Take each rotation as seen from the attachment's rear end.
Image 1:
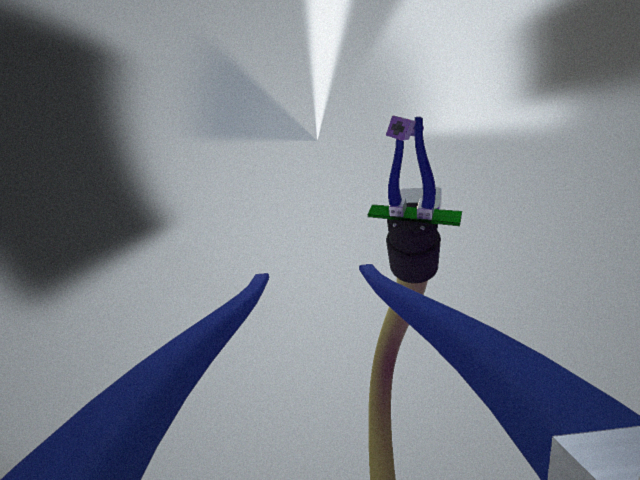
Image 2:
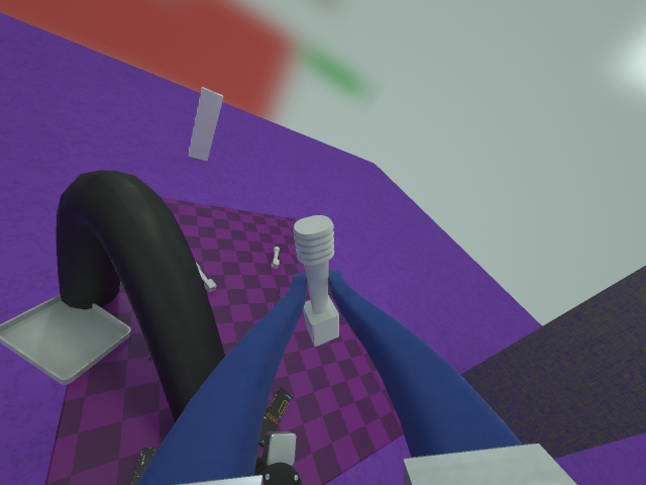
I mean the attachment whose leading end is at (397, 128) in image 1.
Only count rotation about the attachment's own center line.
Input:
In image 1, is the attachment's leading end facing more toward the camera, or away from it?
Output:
toward

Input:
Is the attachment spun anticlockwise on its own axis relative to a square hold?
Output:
yes

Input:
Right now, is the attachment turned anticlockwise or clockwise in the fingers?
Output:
anticlockwise
